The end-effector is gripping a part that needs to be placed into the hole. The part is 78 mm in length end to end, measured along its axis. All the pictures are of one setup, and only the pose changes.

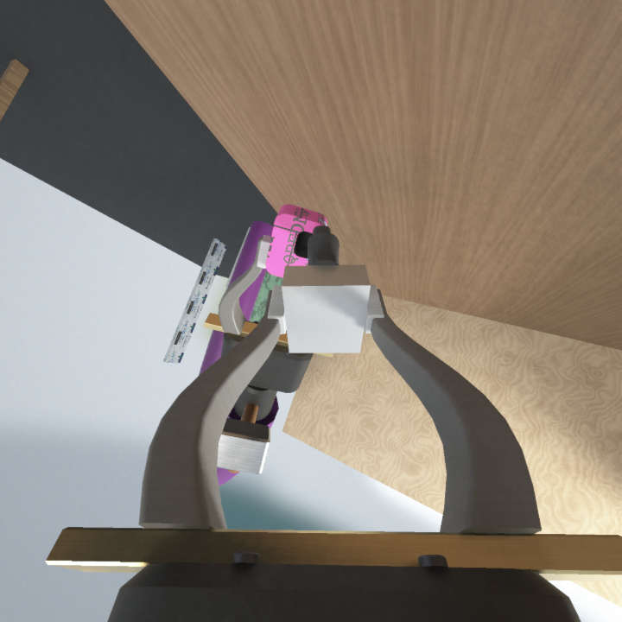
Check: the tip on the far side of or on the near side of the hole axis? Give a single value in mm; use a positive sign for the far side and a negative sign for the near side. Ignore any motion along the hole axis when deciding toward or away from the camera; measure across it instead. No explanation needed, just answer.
-7
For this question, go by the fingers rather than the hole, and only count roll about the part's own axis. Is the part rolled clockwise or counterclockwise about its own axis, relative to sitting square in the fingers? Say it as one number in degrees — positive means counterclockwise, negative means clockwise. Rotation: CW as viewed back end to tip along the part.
0.0
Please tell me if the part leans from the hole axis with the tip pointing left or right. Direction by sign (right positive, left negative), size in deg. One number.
-2.5
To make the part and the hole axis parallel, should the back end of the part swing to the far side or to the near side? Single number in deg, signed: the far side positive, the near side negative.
-4.1
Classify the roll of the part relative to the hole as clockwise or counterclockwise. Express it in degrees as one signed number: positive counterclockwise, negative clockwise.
17.0

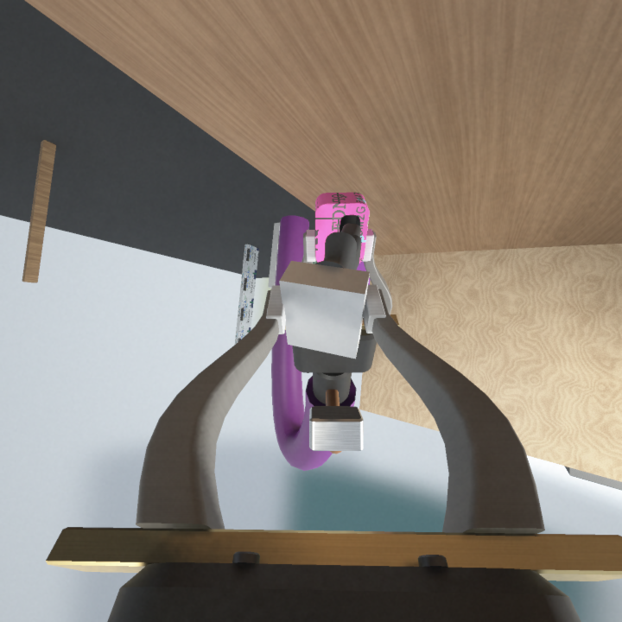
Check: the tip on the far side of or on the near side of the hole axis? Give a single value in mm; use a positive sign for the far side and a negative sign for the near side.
-1
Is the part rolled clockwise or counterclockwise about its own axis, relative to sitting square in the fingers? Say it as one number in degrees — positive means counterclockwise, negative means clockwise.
0.3
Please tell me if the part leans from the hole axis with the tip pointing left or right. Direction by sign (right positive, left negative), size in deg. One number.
15.4
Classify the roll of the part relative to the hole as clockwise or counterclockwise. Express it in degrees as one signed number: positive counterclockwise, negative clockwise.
0.0

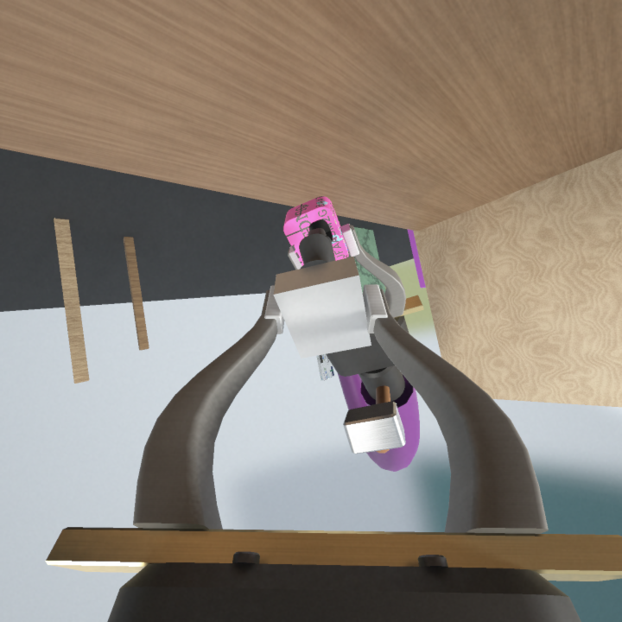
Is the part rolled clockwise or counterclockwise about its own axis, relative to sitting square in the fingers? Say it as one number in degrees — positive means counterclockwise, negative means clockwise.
13.3
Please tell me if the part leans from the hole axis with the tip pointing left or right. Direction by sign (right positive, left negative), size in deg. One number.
-2.3
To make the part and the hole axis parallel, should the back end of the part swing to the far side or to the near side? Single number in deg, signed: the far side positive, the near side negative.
1.1
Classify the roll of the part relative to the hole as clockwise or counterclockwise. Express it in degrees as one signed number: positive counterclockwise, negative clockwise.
-9.2

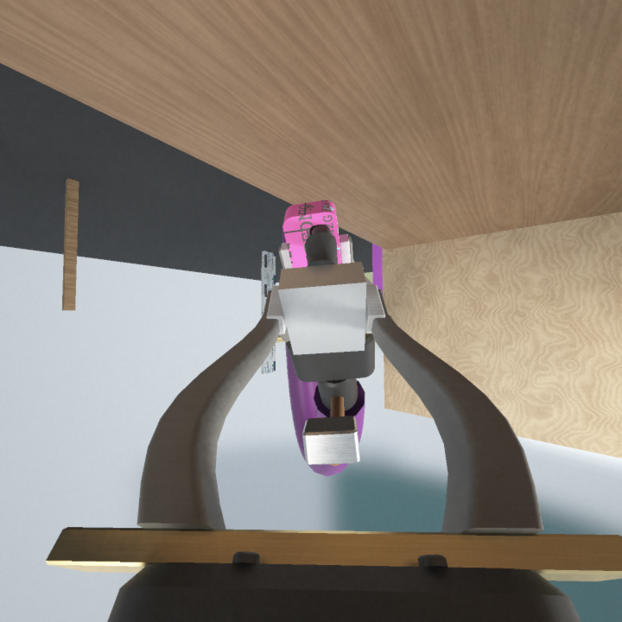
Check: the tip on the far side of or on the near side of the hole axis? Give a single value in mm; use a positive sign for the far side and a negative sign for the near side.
-1
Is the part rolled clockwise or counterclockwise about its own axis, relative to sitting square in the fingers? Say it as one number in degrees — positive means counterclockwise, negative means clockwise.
5.2
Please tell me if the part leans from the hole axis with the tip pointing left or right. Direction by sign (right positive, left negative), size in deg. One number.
0.0
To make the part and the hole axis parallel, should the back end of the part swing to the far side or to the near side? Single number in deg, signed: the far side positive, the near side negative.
0.0
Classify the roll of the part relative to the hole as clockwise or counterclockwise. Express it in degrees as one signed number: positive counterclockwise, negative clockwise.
-2.4
